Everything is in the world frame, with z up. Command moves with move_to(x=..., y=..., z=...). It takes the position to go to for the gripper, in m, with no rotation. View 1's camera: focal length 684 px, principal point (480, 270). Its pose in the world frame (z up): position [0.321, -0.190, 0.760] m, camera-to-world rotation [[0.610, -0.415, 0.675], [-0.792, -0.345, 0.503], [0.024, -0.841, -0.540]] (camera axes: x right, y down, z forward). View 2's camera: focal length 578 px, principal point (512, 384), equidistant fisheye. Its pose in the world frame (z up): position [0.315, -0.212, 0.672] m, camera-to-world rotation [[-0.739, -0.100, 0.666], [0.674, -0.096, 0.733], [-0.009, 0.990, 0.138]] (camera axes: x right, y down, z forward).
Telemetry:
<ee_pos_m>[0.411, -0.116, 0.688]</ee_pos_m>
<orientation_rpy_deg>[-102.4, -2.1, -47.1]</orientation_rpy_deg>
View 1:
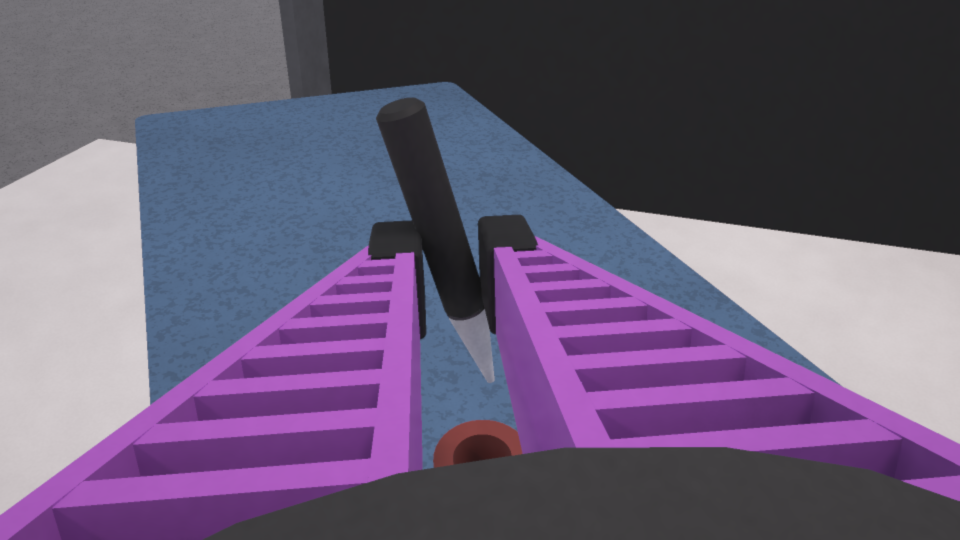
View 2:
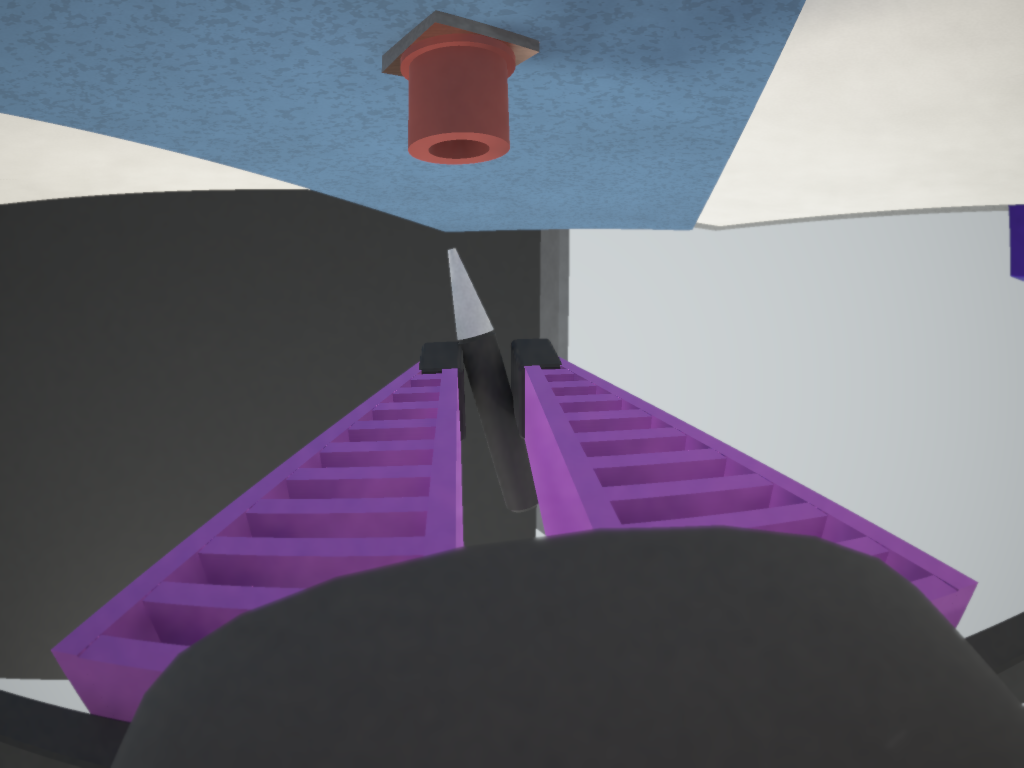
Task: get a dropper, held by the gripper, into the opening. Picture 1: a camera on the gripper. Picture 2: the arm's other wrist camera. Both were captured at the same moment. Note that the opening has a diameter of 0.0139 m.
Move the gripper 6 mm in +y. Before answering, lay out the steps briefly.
Now at [0.411, -0.116, 0.688]
Move by [0.000, 0.006, 0.000]
x: 0.411 + 0.000 = 0.411
y: -0.116 + 0.006 = -0.110
z: 0.688 + 0.000 = 0.688
Answer: move_to(x=0.411, y=-0.110, z=0.688)
